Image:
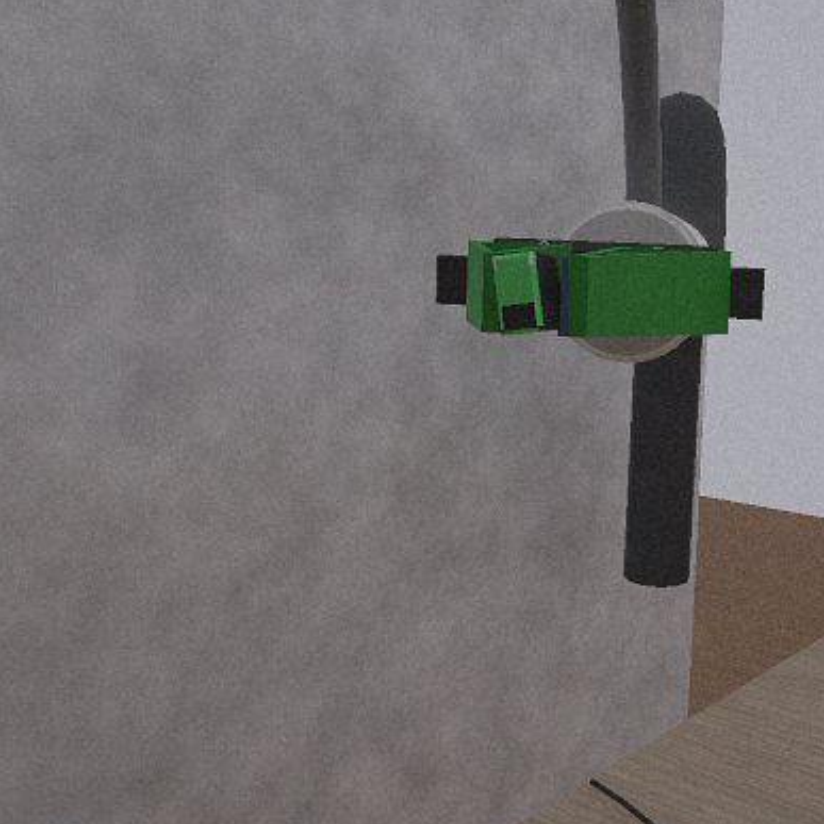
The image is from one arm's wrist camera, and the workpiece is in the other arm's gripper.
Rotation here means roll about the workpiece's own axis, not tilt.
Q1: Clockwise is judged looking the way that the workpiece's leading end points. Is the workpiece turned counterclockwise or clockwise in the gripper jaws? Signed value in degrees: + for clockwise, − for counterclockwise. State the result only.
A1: 10
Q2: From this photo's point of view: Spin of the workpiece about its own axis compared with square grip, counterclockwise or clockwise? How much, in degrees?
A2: 10° counterclockwise
